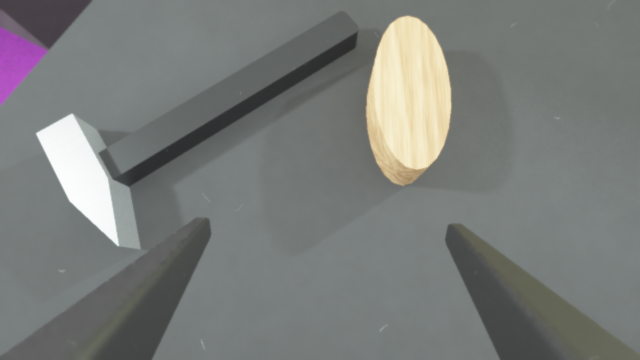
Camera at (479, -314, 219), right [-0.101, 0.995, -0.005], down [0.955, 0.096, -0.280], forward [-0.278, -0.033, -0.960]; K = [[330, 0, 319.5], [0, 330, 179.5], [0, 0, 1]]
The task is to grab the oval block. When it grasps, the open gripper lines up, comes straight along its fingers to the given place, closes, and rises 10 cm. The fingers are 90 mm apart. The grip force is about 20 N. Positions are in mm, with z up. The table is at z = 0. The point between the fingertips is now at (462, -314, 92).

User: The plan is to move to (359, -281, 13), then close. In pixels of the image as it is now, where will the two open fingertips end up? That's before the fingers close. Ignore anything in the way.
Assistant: (322, 101) and (452, 103)

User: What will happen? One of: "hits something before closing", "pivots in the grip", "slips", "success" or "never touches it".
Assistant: success

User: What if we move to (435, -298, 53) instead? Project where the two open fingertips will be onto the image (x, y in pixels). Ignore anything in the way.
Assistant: (275, 189) and (449, 193)

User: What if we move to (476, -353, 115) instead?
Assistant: (52, 249) and (343, 257)

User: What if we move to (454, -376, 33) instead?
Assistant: (138, 216) and (296, 220)

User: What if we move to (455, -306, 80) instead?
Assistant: (241, 216) and (454, 221)
